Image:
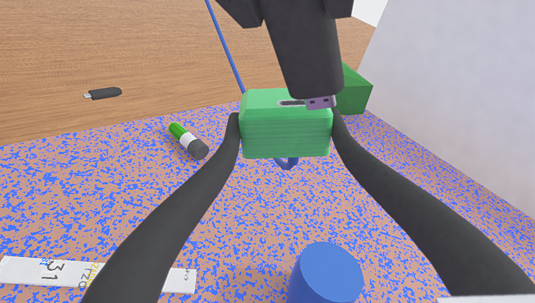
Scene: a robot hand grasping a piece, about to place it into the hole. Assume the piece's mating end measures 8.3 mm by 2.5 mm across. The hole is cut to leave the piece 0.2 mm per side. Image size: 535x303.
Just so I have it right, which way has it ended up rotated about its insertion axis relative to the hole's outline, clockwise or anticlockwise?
Clockwise
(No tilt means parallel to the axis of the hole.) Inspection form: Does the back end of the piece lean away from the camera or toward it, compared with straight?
The back end leans 18° toward the camera.
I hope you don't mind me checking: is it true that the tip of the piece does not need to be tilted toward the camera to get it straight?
No
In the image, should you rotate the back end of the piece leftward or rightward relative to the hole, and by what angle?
Rightward, 13°
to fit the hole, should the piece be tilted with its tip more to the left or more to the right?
left
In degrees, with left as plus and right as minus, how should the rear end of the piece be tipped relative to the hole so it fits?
-13°
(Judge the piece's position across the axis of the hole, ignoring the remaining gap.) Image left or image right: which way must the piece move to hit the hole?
Image left
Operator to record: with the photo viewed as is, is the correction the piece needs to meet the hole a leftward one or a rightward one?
Leftward
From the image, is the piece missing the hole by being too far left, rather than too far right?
No
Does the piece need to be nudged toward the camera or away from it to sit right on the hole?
Away from it
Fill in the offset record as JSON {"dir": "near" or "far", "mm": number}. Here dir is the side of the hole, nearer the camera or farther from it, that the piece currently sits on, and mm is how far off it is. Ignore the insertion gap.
{"dir": "near", "mm": 4.6}
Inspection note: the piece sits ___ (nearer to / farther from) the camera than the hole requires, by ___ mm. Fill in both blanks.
Nearer to, 4.6 mm
